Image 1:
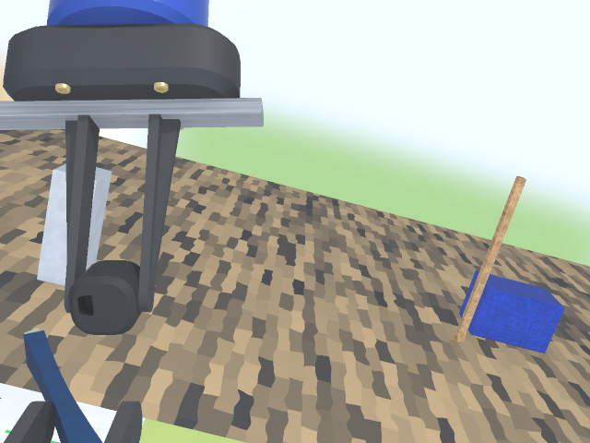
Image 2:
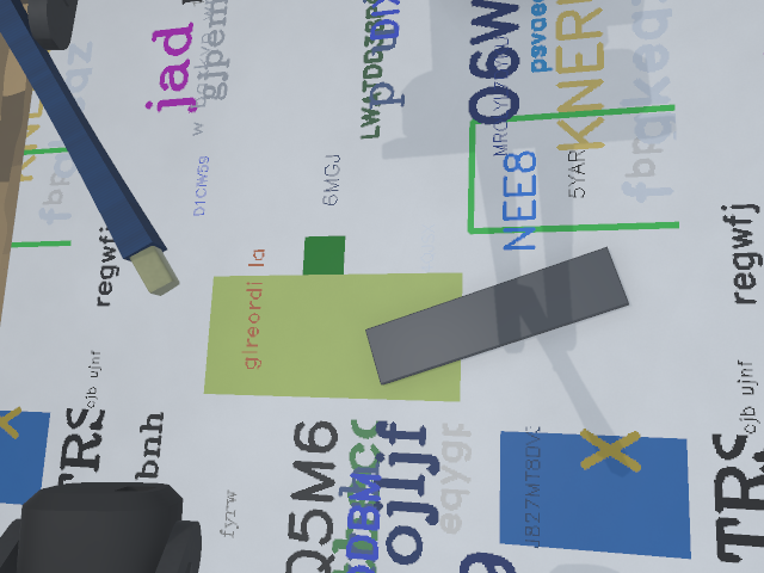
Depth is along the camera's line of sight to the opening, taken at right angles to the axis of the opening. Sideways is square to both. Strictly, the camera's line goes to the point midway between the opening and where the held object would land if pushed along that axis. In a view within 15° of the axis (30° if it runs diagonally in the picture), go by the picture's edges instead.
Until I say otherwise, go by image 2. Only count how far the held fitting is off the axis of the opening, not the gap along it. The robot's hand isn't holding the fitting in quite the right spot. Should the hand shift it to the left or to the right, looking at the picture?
It should shift it to the left.
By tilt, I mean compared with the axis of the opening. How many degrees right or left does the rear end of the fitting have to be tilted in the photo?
31.3° right.
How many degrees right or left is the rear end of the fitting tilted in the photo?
31.3° left.
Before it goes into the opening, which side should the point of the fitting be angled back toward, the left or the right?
It should be angled back toward the left.
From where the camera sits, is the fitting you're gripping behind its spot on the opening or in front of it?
In front
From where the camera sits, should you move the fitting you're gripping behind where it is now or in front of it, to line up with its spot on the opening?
Behind
